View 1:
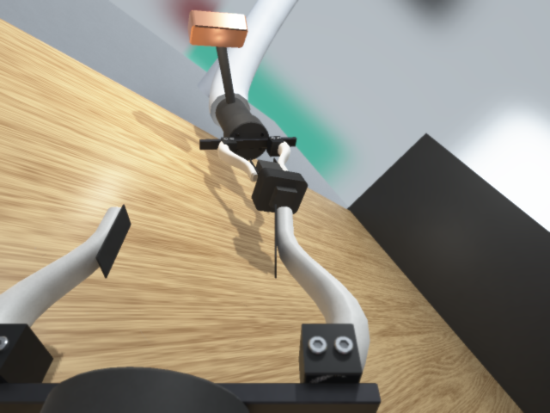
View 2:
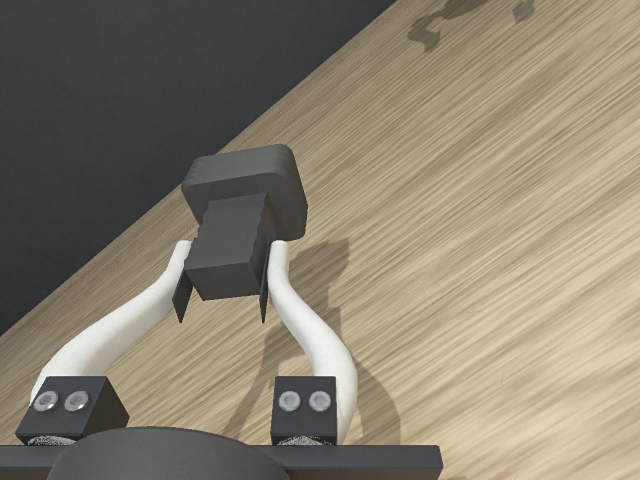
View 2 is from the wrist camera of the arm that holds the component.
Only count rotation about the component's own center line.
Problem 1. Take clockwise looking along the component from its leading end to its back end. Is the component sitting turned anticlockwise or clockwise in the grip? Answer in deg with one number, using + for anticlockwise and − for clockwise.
-12
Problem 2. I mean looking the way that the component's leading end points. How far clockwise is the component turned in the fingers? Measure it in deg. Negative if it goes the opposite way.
-12
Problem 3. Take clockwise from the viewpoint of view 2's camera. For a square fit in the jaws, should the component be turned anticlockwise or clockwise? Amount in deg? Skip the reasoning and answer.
12 degrees clockwise
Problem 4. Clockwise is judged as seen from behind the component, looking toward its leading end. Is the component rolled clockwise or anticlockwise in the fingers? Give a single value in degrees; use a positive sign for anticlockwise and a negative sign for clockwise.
12
